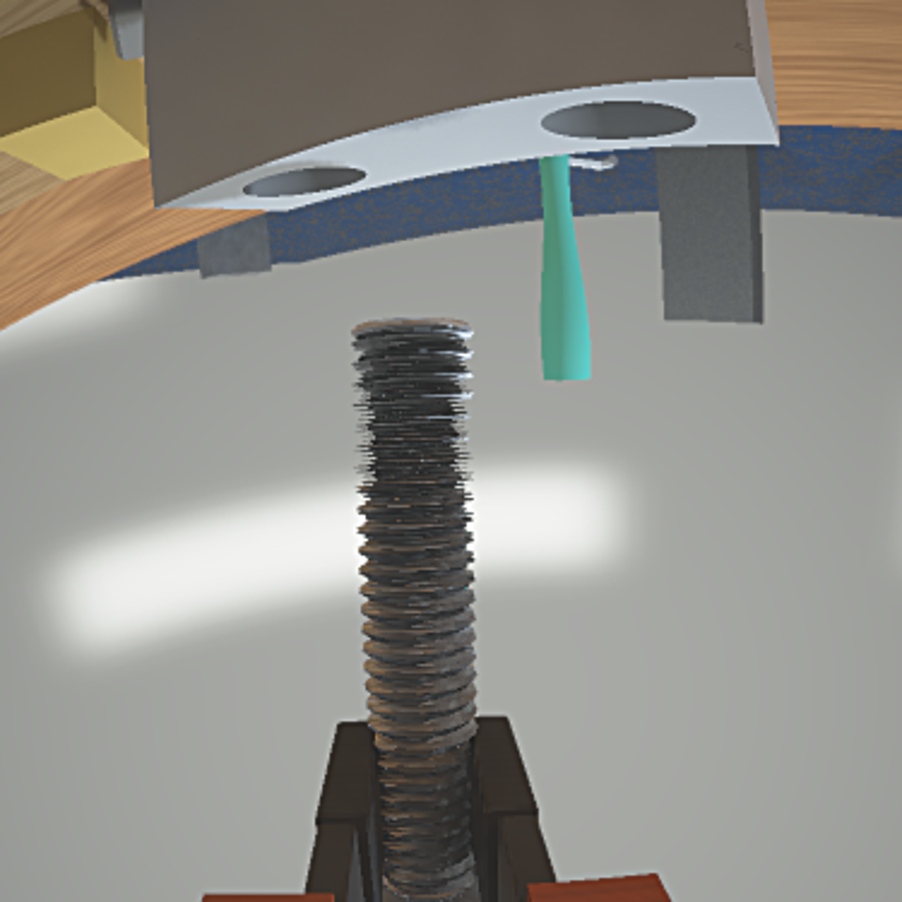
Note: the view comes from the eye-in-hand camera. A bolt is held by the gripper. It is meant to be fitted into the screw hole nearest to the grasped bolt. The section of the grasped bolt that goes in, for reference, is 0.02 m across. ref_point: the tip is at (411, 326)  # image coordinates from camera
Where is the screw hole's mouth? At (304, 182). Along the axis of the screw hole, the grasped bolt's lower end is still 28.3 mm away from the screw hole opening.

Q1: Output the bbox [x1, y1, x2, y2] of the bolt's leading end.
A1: [355, 317, 468, 334]

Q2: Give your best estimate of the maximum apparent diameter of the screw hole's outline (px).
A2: 125 px

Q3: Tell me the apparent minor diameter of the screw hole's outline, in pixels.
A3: 25 px

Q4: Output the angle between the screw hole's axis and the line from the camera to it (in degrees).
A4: 77°

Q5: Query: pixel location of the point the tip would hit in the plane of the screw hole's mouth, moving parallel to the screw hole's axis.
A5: (397, 159)

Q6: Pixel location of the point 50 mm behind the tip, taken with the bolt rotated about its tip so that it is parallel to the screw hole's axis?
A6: (440, 609)

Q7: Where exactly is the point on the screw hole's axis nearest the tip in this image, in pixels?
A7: (320, 337)

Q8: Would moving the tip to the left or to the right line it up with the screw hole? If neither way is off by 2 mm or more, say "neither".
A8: left

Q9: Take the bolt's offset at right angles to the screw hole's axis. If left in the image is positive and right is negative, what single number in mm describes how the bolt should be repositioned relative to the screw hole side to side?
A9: +15.2 mm

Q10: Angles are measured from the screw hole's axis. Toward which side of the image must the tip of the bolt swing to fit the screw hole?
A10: Left

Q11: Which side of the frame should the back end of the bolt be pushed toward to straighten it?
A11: Right

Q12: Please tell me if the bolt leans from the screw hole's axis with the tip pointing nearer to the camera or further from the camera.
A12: further

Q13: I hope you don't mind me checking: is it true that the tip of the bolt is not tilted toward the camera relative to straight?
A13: Yes

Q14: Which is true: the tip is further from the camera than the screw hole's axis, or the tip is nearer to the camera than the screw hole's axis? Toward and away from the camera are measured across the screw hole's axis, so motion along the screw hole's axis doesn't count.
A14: nearer

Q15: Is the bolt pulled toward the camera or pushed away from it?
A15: pulled
